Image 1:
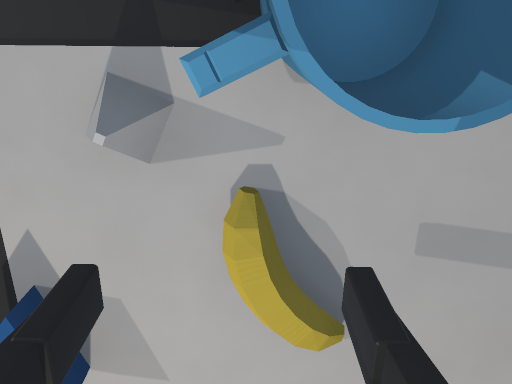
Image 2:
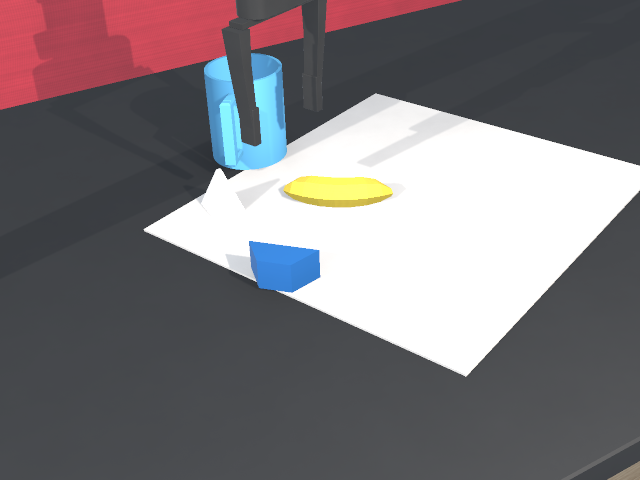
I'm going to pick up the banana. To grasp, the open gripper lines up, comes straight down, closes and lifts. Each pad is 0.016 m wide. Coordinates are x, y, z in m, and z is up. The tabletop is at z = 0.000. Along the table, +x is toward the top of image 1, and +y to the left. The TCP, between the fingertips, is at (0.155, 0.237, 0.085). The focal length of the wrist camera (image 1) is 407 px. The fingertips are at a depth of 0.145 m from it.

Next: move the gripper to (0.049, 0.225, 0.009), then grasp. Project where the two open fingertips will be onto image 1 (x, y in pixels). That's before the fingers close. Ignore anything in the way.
(185, 363) and (324, 364)

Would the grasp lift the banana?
No

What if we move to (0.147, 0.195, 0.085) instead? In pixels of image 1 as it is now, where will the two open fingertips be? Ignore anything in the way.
(221, 305) and (457, 307)

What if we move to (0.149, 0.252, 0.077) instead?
(69, 290) and (297, 292)

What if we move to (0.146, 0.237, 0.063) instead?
(123, 276) and (330, 278)

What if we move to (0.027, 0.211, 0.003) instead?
(210, 382) and (341, 383)

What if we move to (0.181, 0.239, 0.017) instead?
(139, 162) and (315, 165)

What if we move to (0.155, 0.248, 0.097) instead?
(54, 309) and (318, 311)

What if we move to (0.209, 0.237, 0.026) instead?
(131, 109) and (325, 111)

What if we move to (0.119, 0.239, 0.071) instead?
(120, 342) and (325, 344)
